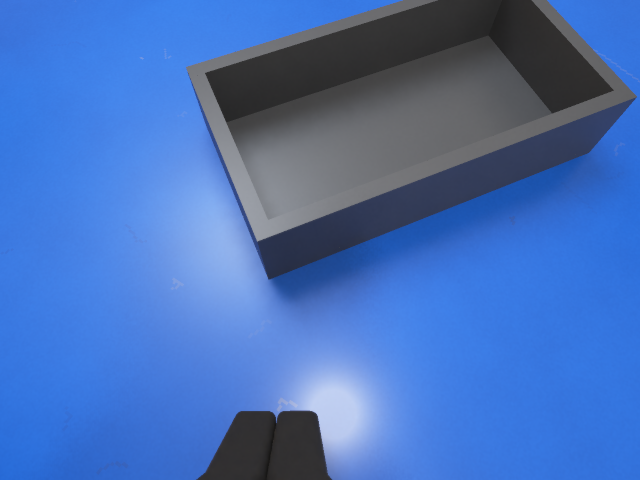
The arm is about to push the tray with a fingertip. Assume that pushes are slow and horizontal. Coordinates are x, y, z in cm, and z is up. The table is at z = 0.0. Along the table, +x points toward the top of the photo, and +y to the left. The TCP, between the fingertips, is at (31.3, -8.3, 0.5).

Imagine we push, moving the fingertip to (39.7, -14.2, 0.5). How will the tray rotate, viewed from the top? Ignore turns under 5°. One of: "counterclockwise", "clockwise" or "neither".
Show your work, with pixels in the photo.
The push goes from (276, 433) to (487, 125).
In the photo, it goes mostly up.
The center of mass is at (398, 120). Projected to the push's height, it's at (396, 129).
The push's line passes right of the center of mass.
Pushing up, right of the center of mass, turns it counterclockwise.
Answer: counterclockwise

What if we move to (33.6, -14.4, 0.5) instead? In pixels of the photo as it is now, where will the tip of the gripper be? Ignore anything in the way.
(536, 328)
